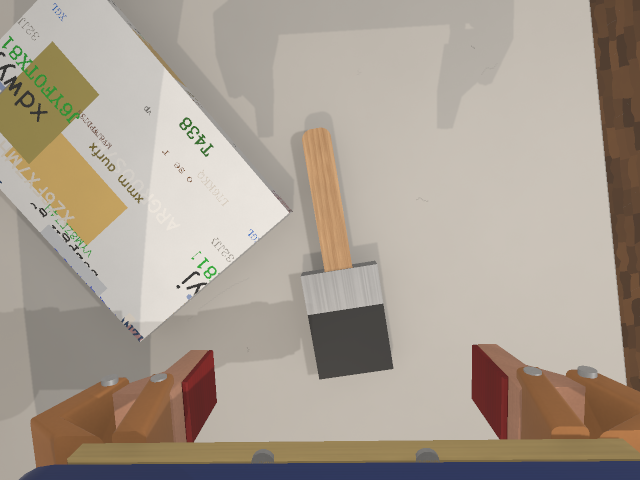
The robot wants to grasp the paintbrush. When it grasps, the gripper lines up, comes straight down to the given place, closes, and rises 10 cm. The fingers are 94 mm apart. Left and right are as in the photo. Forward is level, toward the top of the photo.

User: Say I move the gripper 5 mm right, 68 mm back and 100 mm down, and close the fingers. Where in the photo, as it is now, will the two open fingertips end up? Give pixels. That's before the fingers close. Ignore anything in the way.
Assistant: (275, 400) and (417, 398)

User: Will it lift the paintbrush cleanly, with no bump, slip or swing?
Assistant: No.
